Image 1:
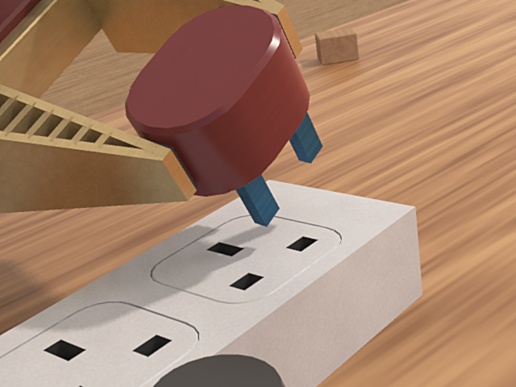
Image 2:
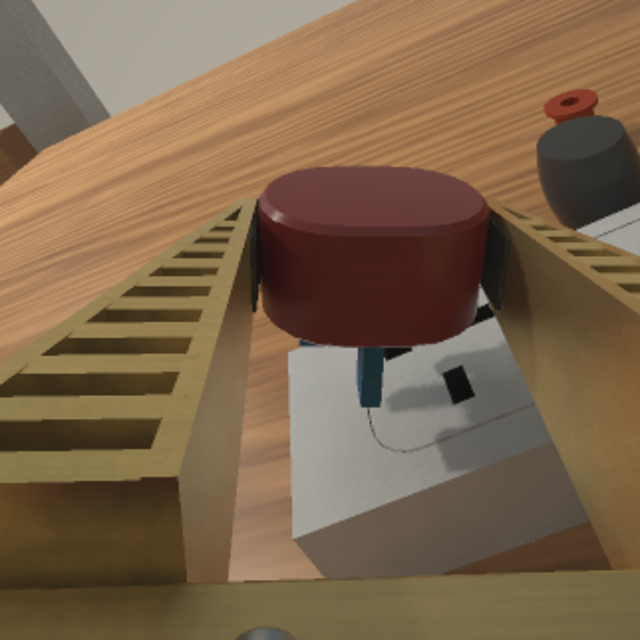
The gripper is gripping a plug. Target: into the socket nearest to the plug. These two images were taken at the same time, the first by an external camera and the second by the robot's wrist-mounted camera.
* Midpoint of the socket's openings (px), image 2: x=448, y=359
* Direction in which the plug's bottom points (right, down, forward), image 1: [0.35, 0.63, 0.69]
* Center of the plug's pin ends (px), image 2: x=363, y=369
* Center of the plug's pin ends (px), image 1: x=262, y=177
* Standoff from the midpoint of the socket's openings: 13.7 mm
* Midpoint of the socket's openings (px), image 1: x=246, y=254
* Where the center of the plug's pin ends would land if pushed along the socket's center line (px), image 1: x=268, y=223
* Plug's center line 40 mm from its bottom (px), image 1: x=203, y=69
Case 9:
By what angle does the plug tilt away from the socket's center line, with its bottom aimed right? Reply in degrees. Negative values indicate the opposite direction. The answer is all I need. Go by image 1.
14.8
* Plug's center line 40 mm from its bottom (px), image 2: x=372, y=200
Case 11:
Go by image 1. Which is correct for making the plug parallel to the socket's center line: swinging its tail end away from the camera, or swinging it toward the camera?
Away
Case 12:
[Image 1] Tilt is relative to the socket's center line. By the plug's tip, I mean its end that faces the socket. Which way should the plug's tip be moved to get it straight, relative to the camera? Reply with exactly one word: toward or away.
toward
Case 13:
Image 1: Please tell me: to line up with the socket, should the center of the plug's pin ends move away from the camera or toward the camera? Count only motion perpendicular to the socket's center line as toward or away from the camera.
Toward
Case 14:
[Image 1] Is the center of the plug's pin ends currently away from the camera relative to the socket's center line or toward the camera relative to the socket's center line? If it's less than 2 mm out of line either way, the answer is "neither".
Away
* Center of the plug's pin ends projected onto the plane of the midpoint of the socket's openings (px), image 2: x=387, y=409
